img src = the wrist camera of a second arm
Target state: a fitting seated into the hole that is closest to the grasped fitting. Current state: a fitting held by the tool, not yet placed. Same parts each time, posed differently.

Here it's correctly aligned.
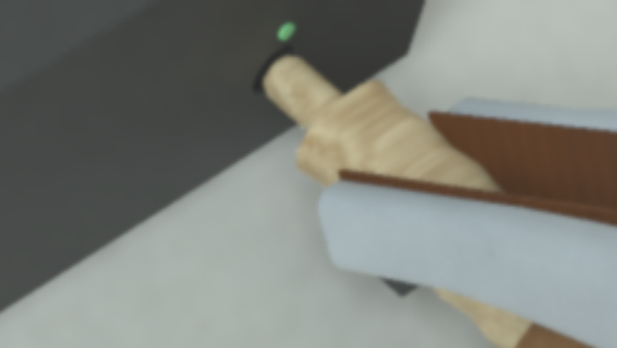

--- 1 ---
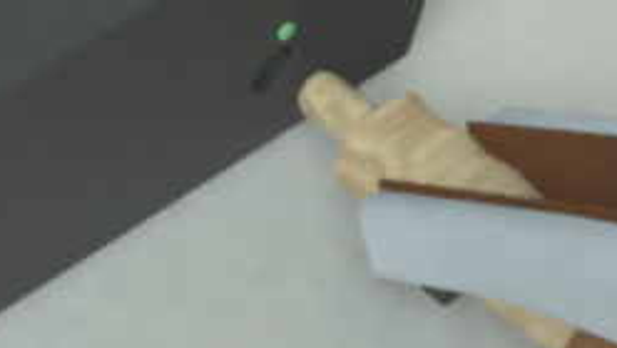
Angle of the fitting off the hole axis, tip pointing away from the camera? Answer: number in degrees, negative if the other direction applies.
0

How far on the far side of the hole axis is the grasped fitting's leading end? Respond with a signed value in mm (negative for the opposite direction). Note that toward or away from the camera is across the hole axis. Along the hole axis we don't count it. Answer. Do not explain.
3.4

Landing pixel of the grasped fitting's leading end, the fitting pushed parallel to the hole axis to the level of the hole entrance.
[290, 69]

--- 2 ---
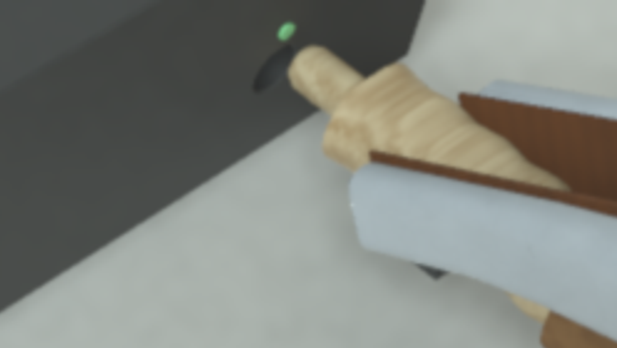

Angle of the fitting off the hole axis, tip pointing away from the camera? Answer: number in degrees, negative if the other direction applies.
4

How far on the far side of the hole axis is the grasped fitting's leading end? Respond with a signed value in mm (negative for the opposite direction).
2.3

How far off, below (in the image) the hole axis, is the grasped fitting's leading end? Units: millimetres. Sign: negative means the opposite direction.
-2.6

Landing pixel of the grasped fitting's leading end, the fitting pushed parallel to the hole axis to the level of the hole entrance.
[296, 57]

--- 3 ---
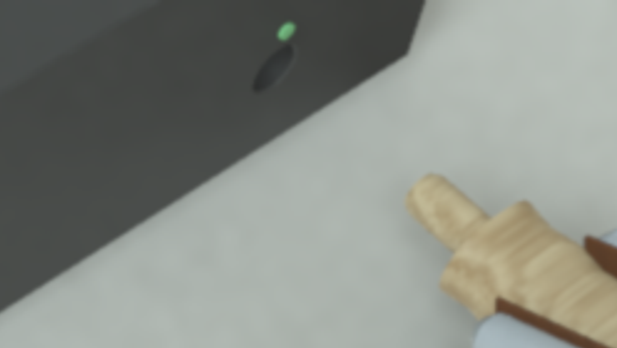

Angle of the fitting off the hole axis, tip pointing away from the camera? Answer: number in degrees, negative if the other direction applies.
0

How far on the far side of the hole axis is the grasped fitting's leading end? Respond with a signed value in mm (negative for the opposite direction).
3.0

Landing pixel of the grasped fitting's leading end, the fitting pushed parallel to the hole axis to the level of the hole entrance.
[285, 73]

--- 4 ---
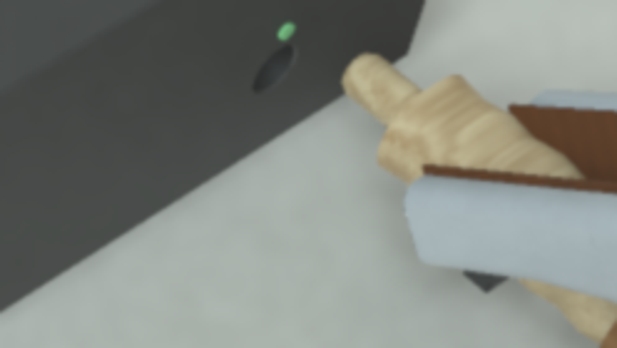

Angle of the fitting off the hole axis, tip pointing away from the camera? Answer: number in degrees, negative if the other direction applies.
2

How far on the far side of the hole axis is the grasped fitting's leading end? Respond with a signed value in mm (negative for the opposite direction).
3.5

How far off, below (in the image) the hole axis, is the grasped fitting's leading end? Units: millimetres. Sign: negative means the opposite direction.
-5.8

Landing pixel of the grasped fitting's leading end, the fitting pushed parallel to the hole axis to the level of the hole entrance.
[318, 37]
